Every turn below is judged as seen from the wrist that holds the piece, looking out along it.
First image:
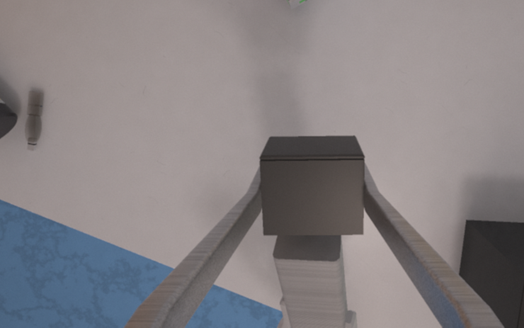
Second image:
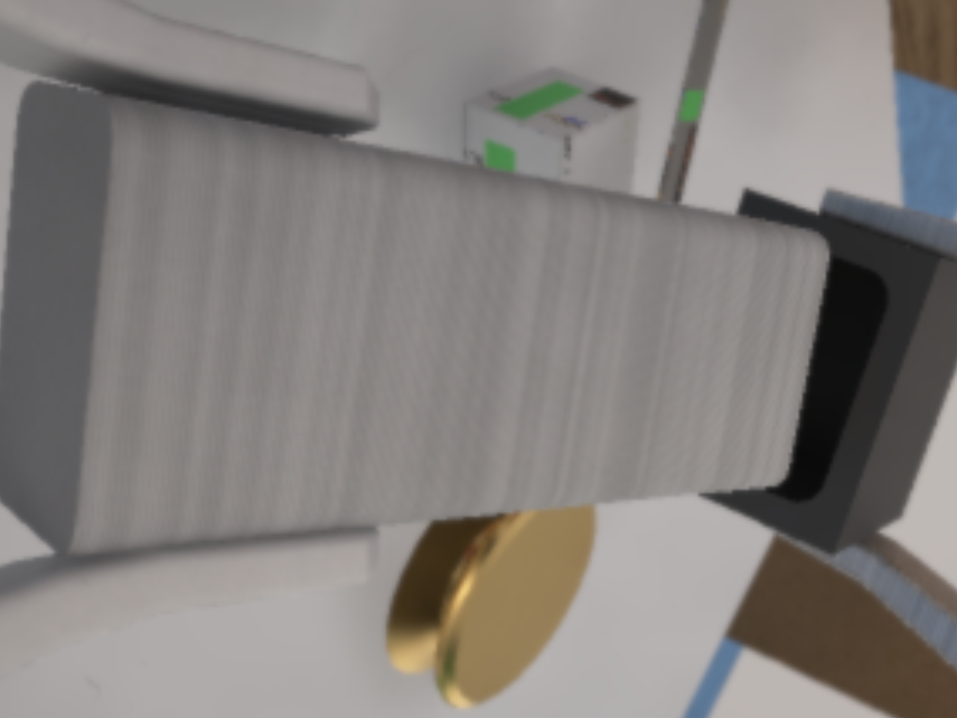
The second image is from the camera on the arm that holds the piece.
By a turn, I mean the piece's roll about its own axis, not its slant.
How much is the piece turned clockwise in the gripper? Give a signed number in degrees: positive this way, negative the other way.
14.1
